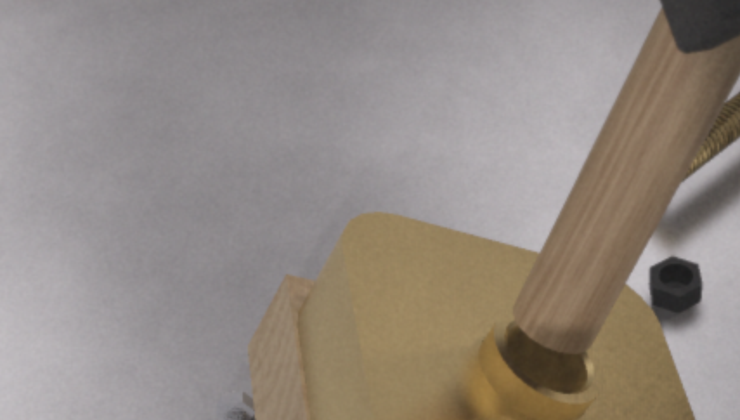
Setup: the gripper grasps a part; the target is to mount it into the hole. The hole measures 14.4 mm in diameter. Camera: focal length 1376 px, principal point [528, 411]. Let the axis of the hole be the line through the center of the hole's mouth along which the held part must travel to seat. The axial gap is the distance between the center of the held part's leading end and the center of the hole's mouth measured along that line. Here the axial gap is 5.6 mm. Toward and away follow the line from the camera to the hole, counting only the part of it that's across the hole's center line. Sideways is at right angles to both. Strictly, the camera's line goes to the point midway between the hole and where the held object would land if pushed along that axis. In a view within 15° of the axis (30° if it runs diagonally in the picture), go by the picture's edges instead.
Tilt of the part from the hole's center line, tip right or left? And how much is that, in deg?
right, 7°
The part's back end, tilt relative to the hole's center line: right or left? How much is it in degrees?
left, 7°
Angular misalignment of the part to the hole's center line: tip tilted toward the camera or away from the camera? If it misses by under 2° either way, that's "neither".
toward
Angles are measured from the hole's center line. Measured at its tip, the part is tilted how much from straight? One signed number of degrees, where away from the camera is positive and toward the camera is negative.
-3°
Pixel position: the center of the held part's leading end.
[553, 324]
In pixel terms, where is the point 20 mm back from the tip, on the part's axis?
[608, 218]
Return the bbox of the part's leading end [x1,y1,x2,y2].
[513, 296, 593, 353]
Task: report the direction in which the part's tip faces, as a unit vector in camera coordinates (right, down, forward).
[-0.39, 0.72, 0.57]
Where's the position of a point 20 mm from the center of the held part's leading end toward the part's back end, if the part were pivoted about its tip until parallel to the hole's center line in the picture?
[621, 230]
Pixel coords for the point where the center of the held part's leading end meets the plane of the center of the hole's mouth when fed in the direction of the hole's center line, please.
[535, 348]
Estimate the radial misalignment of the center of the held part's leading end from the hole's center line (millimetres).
3 mm
